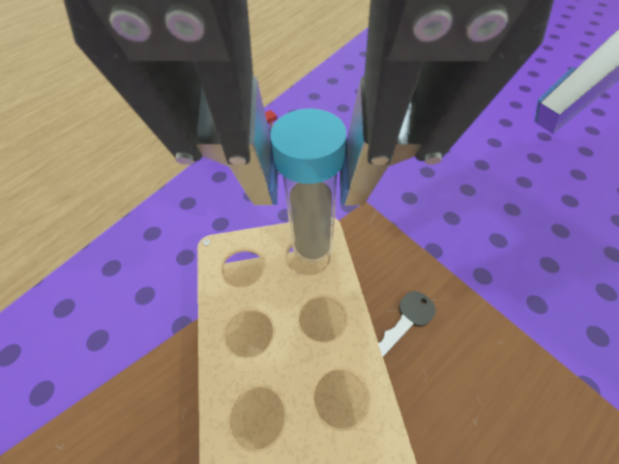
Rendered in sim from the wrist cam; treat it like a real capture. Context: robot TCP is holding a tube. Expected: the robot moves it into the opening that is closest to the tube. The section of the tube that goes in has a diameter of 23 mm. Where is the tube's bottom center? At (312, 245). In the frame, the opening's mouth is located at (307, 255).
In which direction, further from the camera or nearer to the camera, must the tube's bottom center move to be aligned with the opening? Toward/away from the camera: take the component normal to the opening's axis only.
Nearer

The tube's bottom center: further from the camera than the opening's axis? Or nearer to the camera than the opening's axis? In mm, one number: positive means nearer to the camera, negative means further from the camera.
-3.6

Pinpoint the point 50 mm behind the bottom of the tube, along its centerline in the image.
(310, 186)

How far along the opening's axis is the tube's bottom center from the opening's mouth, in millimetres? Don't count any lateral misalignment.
4.7 mm

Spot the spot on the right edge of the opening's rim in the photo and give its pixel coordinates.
(328, 255)

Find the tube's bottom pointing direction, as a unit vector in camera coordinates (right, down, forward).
[0.03, 0.56, 0.83]

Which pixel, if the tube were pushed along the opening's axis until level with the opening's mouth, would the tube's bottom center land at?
(312, 249)

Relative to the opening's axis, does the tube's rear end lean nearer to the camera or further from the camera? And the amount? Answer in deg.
Nearer, 1°

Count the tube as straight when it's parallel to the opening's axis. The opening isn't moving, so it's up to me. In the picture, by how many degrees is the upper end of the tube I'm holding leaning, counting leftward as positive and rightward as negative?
2°

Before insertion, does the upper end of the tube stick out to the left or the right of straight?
left
